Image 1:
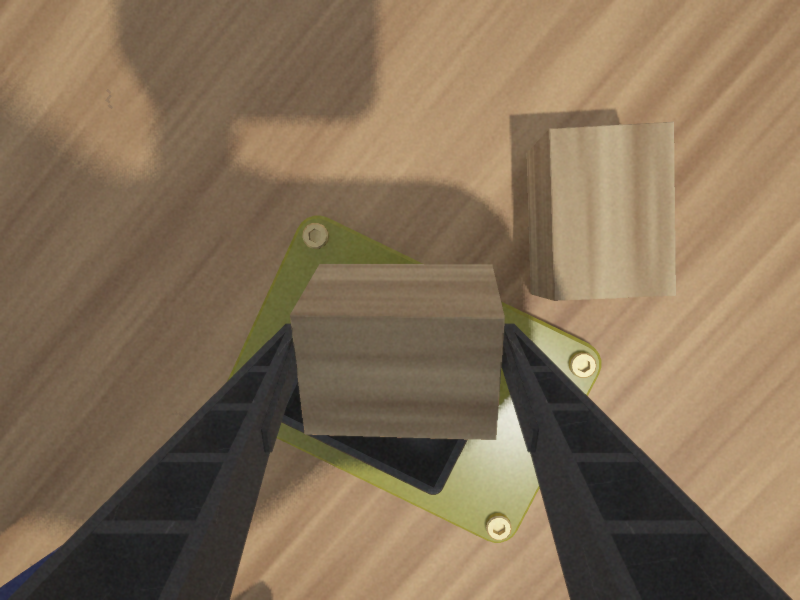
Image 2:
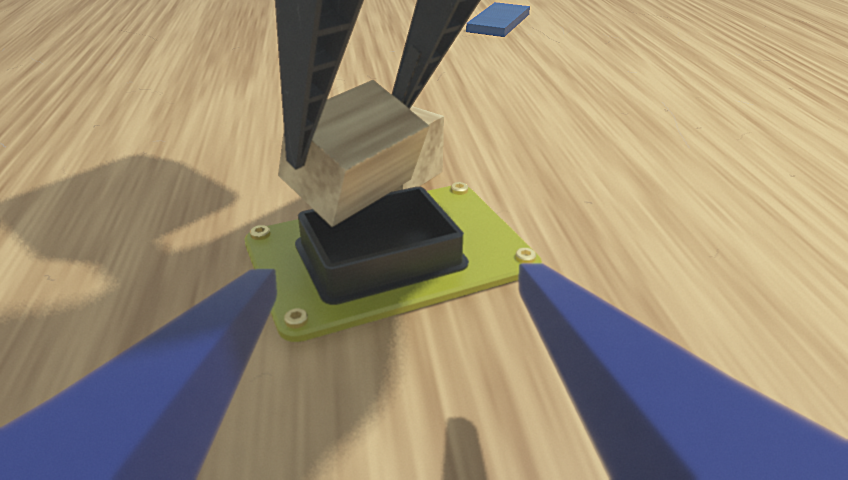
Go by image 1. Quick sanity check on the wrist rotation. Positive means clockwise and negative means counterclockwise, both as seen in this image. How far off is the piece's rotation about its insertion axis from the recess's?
-26°
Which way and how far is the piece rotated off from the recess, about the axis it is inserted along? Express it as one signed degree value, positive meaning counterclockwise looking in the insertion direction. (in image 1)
+26°
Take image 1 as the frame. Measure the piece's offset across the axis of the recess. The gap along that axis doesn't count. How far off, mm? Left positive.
-5 mm
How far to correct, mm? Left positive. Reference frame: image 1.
5 mm
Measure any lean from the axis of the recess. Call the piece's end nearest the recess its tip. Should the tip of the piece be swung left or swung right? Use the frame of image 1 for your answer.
It should be swung left.
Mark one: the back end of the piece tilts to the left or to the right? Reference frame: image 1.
left
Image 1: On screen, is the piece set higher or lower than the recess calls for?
higher
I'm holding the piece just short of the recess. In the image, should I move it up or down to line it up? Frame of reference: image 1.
down
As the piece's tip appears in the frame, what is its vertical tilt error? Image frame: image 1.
Tip tilted up
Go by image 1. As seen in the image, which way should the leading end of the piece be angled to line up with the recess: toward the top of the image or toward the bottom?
bottom
